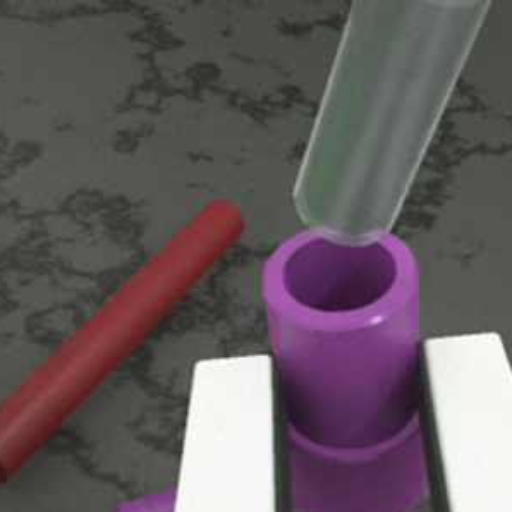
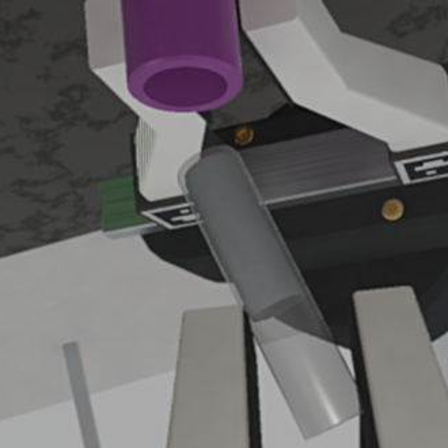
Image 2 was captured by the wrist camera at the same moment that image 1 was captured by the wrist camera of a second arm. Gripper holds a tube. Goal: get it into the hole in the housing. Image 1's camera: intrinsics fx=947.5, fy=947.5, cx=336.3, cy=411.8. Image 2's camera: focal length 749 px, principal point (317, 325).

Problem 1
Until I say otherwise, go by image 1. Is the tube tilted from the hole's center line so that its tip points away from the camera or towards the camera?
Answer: Away

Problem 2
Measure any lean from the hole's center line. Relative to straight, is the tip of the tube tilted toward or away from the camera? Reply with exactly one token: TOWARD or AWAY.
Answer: AWAY

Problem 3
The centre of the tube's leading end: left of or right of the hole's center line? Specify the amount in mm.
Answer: Right, 0.7 mm

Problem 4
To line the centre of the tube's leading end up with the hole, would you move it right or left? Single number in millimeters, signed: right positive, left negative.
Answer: -0.7

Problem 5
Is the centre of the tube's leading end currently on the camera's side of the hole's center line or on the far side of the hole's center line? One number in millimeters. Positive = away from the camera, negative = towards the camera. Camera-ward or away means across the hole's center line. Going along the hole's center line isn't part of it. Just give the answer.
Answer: -3.1

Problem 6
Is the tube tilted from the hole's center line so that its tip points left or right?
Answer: Left
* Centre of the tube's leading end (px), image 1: (341, 212)
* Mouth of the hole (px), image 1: (339, 271)
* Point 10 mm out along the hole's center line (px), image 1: (331, 190)
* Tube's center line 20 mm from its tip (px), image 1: (417, 11)
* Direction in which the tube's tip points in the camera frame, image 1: [-0.27, 0.57, 0.77]
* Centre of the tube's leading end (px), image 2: (206, 163)
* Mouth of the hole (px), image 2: (186, 88)
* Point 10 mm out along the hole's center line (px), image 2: (192, 157)
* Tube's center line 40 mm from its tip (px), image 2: (336, 423)
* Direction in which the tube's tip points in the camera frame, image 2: [-0.45, -0.88, 0.16]
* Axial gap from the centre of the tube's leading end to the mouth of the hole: 9.9 mm
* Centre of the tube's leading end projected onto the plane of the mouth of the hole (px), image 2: (199, 96)
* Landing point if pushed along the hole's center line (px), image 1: (348, 292)

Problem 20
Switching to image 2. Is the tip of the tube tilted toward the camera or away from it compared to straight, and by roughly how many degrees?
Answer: Away from the camera, 3.8°

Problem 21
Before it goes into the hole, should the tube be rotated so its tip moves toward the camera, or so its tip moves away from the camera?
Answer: It should be rotated so its tip moves toward the camera.
